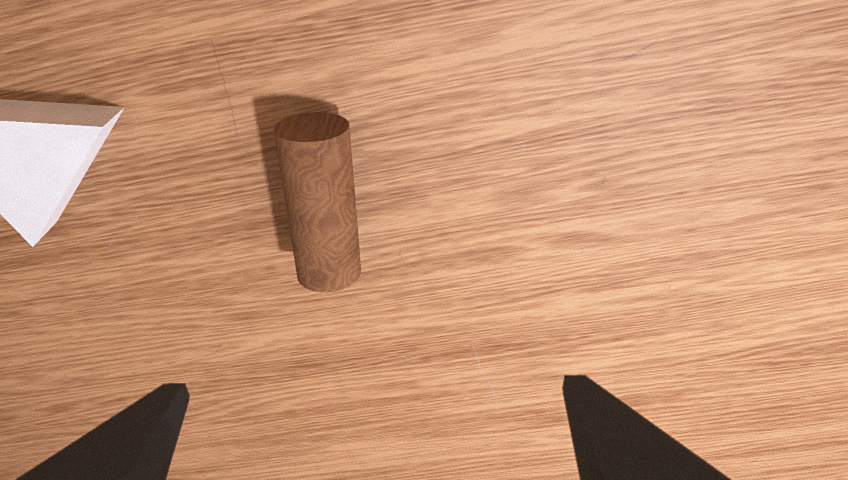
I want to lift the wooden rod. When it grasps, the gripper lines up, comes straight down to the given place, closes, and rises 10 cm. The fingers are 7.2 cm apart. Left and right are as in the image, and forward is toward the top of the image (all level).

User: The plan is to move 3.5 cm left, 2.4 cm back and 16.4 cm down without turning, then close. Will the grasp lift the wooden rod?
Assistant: Yes

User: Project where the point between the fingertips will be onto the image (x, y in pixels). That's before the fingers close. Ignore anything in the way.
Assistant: (322, 141)

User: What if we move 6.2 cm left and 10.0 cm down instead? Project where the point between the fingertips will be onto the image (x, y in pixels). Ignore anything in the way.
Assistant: (207, 155)

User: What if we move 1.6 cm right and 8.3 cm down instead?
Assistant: (444, 179)
